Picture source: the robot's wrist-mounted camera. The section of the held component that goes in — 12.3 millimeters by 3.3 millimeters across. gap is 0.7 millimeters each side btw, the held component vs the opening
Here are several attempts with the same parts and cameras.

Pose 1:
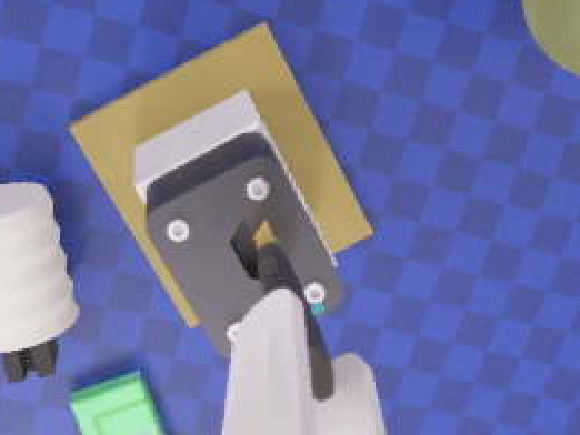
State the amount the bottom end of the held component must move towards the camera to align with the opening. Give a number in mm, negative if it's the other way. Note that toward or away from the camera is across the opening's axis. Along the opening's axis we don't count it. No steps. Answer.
-0.3

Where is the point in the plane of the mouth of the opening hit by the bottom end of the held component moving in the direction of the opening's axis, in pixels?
(269, 247)

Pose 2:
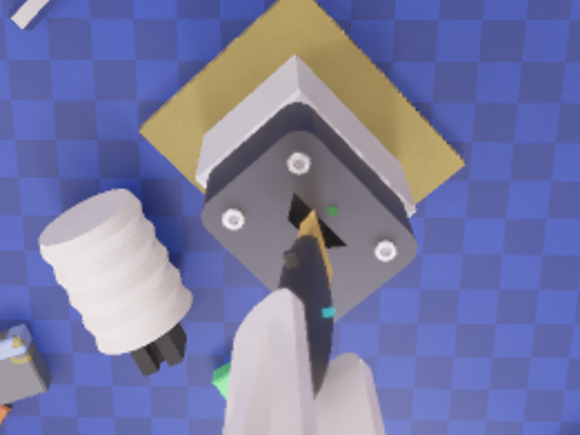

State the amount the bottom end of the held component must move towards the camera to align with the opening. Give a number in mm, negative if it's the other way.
1.9

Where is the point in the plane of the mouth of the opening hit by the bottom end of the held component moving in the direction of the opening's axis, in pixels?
(314, 236)

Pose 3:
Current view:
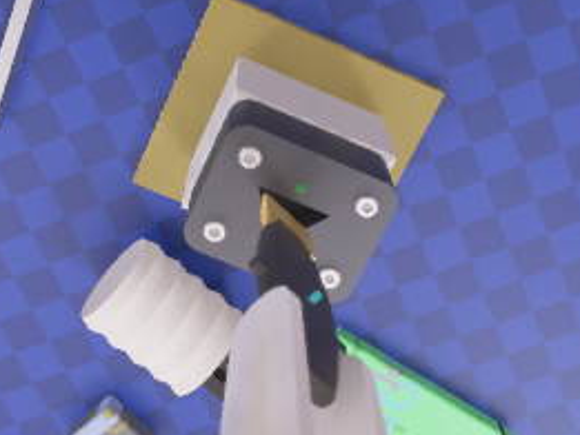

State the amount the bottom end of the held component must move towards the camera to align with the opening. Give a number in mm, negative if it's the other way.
-0.8

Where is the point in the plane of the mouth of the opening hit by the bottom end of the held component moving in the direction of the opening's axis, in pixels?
(280, 207)

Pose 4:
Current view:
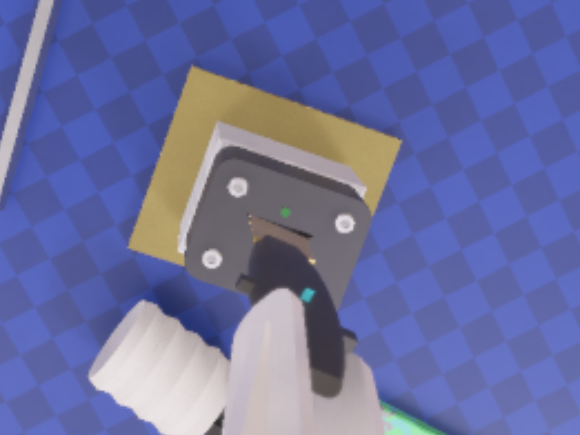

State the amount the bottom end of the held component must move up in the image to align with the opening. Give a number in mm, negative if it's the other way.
-6.8

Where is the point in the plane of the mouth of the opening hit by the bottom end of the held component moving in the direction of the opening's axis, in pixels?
(265, 203)

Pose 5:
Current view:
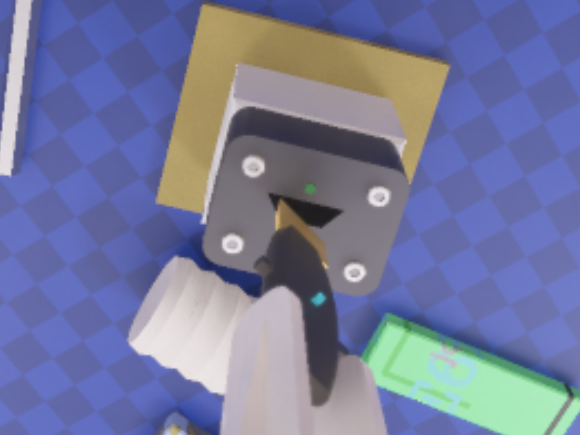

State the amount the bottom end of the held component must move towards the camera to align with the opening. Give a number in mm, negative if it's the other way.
0.7

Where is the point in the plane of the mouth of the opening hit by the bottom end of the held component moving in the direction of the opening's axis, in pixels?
(295, 216)

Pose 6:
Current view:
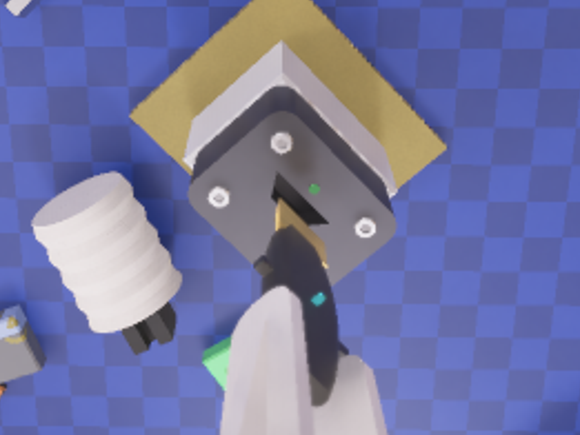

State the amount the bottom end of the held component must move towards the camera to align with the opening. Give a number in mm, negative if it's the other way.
0.0

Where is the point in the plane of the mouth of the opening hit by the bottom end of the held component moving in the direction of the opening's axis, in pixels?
(294, 205)
